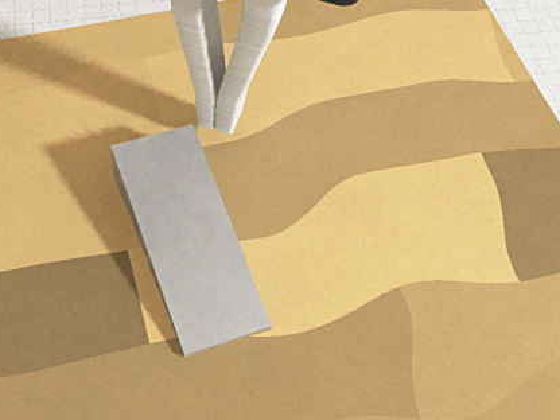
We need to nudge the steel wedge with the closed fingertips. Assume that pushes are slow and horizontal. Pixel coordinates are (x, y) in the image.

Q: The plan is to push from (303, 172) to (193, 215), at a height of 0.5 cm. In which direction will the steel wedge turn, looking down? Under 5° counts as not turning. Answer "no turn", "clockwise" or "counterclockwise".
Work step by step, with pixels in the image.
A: In the image, it goes mostly left.
The center of mass is at (178, 216).
The push's line passes through the center of mass.
Pushing left, through the center of mass, slides it with almost no turn.
Answer: no turn
